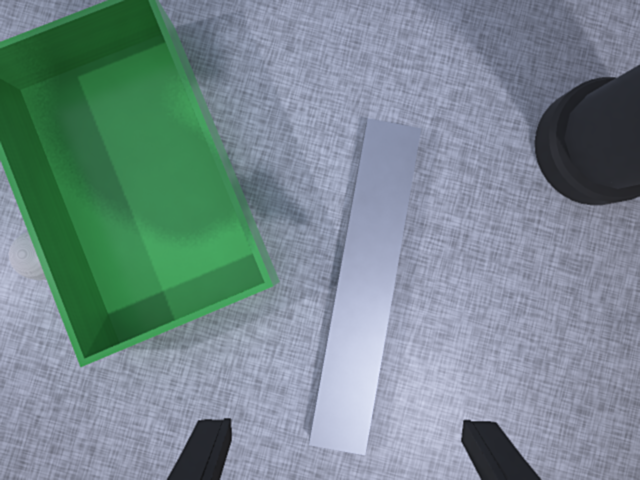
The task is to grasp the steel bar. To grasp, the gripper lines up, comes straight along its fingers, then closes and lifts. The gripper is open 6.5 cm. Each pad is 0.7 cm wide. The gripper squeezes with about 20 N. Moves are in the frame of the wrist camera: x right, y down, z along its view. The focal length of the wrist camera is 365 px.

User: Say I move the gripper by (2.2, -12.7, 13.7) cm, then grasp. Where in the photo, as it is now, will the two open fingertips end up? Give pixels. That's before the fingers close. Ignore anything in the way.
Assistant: (315, 127) and (414, 129)

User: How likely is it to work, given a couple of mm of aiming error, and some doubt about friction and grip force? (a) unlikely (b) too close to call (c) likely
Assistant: a
